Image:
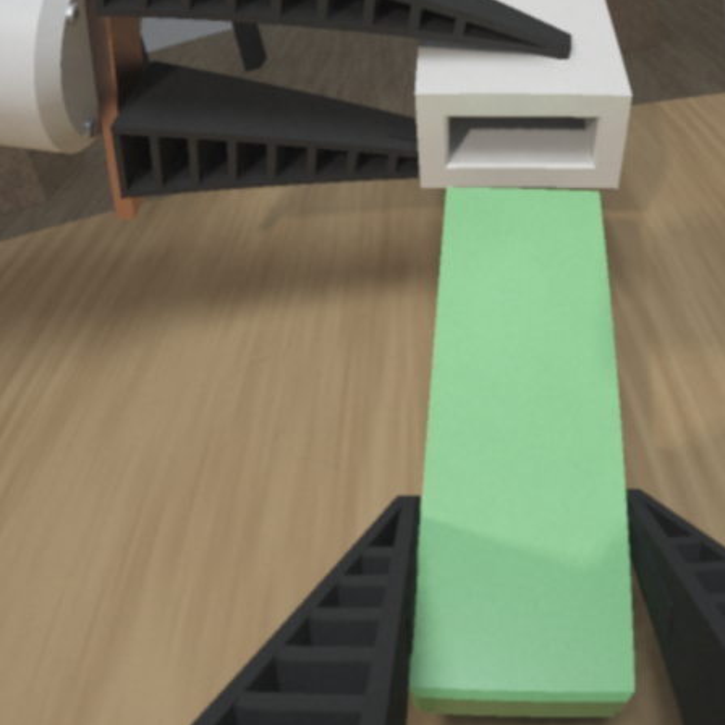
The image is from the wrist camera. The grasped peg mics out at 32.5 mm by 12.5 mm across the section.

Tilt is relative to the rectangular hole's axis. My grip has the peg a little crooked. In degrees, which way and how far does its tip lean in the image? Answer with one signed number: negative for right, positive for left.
-2°
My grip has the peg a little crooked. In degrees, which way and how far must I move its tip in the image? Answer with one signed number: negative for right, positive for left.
2°
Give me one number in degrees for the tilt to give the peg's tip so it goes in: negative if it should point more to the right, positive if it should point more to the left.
+2°
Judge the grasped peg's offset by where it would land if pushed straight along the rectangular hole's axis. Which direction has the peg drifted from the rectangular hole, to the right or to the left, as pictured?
It has drifted to the left.
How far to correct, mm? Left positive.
-1.3 mm
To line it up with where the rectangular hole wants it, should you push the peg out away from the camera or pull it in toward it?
Pull in
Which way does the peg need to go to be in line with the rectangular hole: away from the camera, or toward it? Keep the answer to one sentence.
It needs to go toward the camera.
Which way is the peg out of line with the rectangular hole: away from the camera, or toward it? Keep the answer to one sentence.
It is out of line away from the camera.
